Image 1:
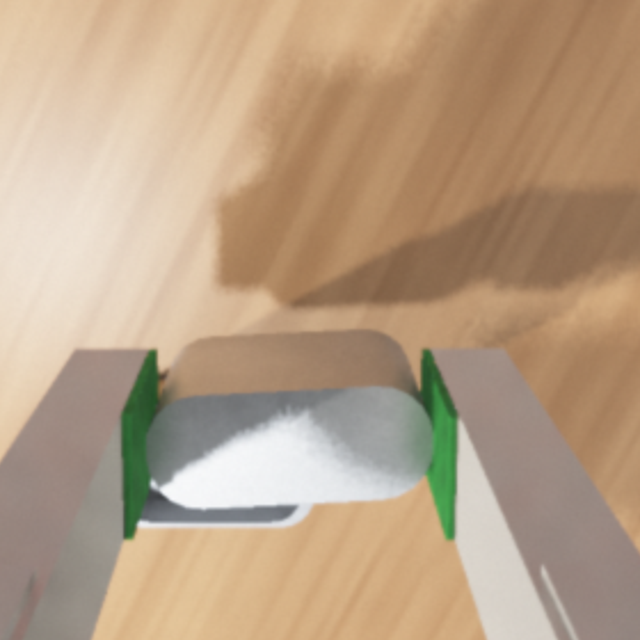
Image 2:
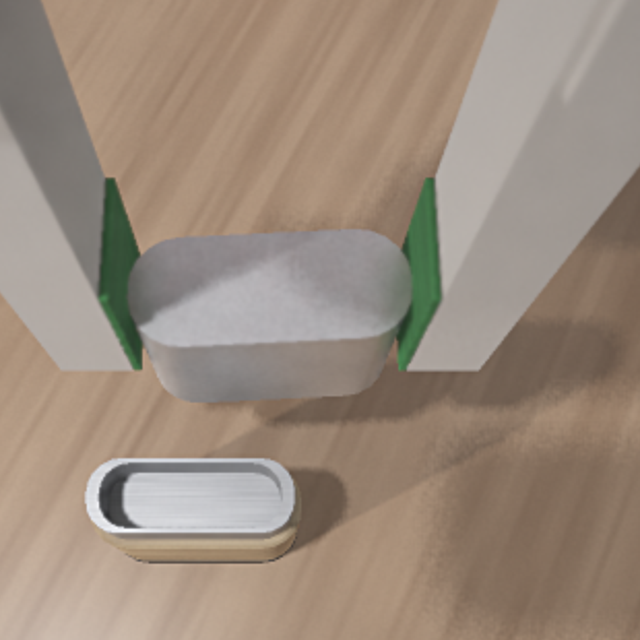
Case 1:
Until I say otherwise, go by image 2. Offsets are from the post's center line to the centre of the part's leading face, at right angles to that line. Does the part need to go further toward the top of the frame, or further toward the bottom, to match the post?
Further toward the bottom
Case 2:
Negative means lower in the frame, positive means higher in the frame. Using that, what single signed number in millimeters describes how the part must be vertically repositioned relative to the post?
-23 mm
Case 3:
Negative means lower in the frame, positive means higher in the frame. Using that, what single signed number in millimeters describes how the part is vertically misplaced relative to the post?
+23 mm
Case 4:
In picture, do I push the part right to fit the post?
No
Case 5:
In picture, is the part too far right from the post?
Yes
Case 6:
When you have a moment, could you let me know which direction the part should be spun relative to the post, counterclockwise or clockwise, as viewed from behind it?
Clockwise
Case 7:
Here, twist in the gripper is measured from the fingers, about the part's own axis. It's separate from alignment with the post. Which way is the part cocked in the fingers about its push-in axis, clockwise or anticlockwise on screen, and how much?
anticlockwise, 3°
